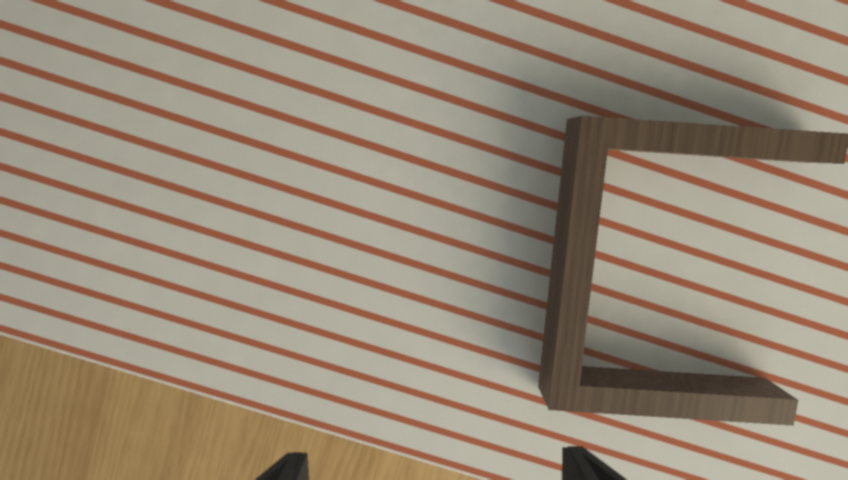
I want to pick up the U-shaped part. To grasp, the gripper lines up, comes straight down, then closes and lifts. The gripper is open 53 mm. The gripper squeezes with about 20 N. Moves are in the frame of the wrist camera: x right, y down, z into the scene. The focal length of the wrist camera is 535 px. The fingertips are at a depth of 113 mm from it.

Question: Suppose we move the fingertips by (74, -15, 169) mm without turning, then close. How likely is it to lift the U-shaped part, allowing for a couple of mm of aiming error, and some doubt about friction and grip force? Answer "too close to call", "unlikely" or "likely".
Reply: likely
